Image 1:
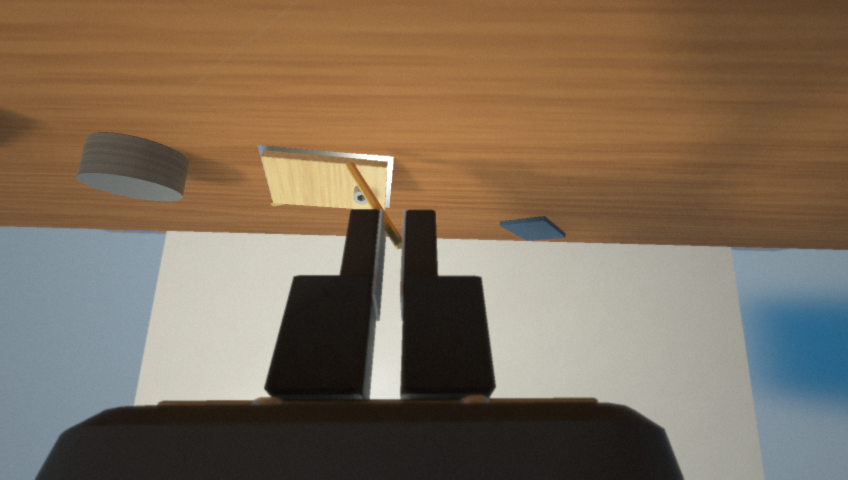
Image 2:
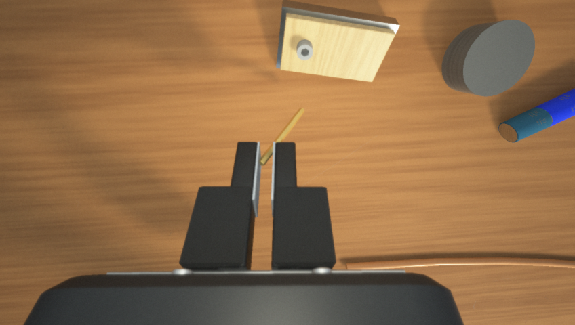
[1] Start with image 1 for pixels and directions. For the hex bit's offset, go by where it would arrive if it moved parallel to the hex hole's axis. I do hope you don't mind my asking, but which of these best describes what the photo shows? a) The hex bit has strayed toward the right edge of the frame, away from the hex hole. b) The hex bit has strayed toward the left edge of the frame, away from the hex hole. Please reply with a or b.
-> b

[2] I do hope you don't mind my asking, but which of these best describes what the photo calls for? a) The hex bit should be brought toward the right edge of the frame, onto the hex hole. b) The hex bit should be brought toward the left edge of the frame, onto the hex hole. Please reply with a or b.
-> a

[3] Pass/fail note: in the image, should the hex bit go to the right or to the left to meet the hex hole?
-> To the right

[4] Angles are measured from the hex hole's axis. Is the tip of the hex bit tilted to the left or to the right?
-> The tip is tilted to the left.

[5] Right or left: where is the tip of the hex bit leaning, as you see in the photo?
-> left

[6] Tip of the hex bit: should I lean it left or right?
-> Right.

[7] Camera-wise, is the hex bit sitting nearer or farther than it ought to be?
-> nearer

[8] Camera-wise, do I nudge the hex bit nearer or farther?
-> farther

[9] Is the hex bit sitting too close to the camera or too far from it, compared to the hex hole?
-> Too close
